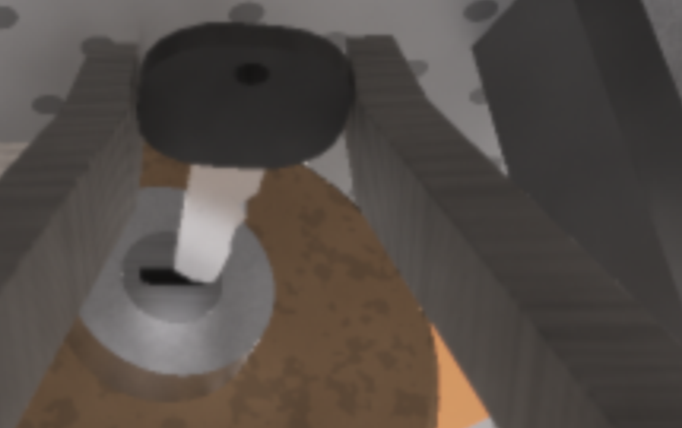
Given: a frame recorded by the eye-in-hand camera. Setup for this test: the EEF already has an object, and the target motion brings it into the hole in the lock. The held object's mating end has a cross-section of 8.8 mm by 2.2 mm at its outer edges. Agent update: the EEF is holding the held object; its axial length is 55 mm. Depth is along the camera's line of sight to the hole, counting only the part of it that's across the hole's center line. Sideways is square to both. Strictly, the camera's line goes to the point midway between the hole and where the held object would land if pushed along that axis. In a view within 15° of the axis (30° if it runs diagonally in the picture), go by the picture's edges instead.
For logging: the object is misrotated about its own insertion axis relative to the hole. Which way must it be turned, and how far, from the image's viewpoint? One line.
counterclockwise 7 degrees
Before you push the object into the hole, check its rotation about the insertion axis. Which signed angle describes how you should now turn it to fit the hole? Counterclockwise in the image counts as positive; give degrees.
+7°
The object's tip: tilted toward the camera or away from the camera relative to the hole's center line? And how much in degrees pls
away, 5 deg
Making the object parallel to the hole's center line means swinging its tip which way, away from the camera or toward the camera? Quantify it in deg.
toward, 5 deg
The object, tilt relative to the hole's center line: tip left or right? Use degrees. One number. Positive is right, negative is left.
7
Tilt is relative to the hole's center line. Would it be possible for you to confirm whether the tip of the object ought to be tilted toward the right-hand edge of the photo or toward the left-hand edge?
It ought to be tilted toward the left-hand edge.
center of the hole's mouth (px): [172, 276]
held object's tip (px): [203, 274]
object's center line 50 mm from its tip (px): [251, 61]
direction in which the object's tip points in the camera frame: [-0.09, 0.56, 0.83]
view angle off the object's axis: 28 deg
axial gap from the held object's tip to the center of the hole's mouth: 2.2 mm
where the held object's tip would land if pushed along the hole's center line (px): [200, 282]
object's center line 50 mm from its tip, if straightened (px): [312, 57]
